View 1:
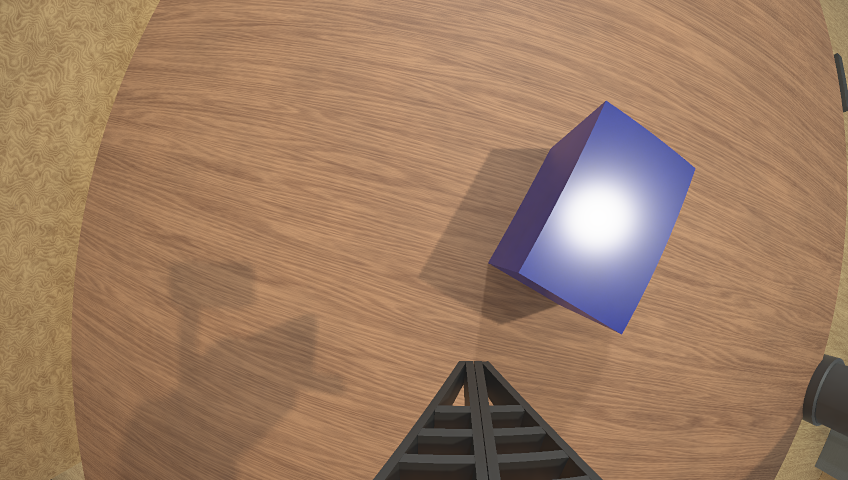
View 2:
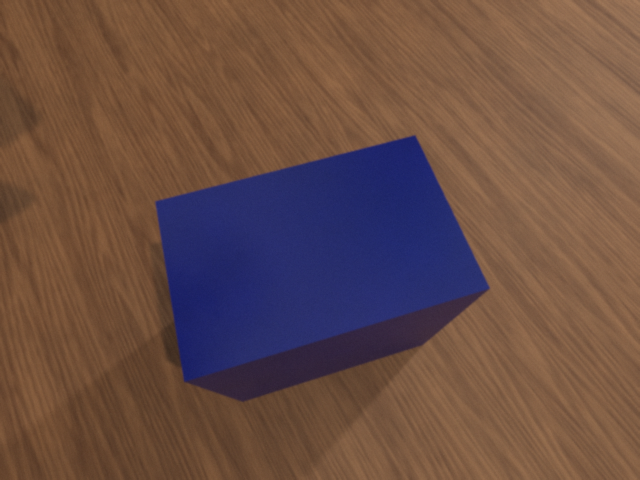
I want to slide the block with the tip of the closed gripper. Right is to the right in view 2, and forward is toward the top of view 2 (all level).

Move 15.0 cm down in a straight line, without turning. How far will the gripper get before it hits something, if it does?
All the way
